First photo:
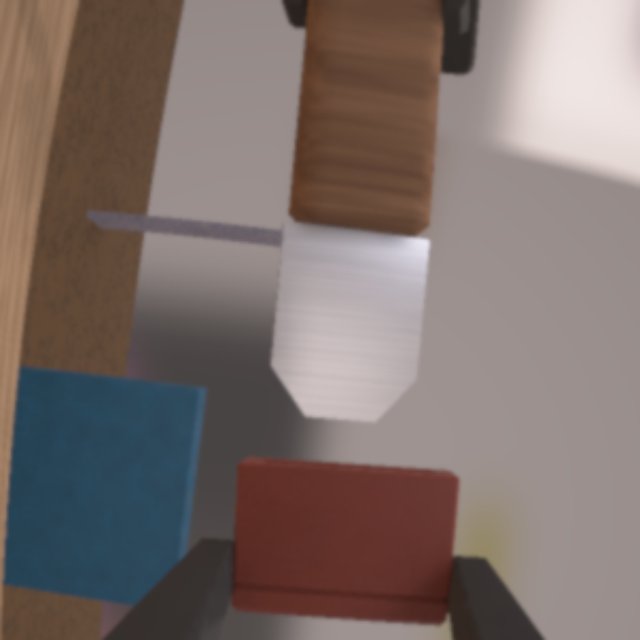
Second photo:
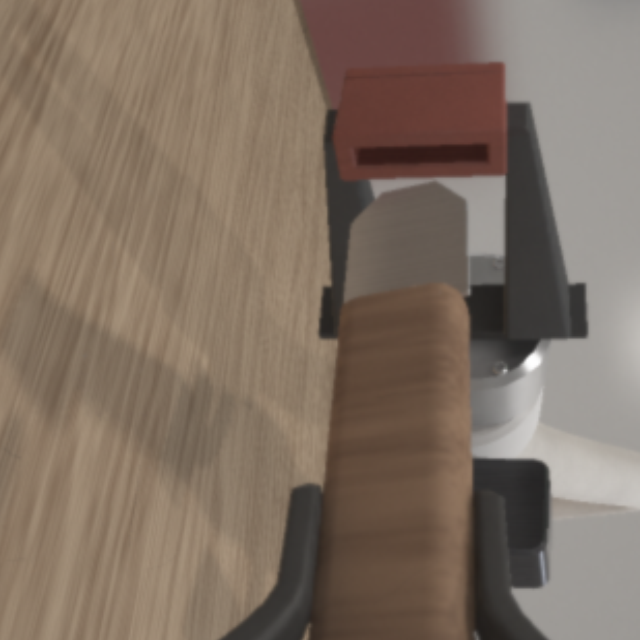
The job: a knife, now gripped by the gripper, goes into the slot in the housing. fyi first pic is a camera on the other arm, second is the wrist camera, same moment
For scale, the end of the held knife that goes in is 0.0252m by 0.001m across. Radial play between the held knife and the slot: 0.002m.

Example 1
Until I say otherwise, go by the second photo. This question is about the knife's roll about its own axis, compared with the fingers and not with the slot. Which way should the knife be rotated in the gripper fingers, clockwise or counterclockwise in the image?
Clockwise
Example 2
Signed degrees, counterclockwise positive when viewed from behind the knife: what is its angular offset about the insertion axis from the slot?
+13
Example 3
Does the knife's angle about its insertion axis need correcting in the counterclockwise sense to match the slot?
No.
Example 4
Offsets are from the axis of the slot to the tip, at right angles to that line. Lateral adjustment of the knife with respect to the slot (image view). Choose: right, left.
Right
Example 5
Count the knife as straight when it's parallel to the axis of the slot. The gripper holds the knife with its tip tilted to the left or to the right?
The tip is tilted to the left.
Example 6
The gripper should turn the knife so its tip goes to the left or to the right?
So the tip goes to the right.
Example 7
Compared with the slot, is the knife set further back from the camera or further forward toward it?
Further back
